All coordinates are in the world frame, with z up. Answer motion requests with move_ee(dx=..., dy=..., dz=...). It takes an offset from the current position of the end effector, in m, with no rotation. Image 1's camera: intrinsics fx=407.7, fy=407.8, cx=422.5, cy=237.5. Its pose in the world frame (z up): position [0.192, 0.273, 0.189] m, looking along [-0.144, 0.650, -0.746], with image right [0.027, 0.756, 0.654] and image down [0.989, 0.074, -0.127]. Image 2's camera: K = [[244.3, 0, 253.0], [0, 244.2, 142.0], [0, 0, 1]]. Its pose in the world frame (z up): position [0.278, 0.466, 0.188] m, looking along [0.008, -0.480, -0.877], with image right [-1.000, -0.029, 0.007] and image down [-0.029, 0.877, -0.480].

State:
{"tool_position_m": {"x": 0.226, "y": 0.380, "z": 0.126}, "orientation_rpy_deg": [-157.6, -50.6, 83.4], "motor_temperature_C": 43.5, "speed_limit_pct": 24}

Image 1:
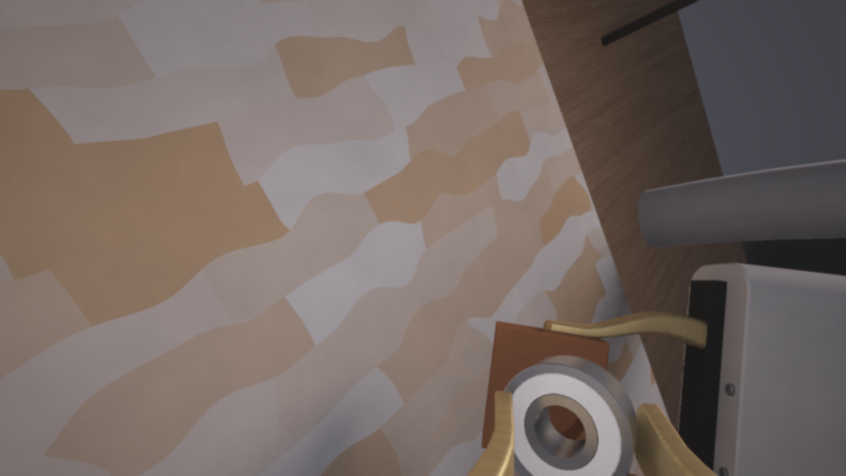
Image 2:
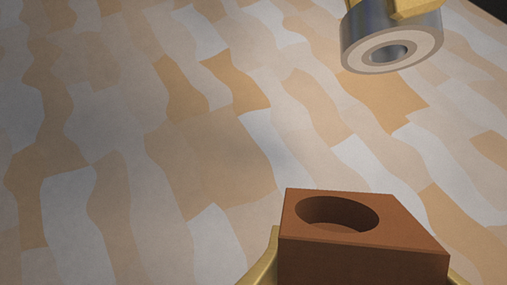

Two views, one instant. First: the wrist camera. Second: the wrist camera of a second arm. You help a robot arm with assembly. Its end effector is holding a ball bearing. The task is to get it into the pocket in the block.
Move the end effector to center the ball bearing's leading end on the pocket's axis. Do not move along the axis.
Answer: move_ee(dx=0.017, dy=0.000, dz=0.000)
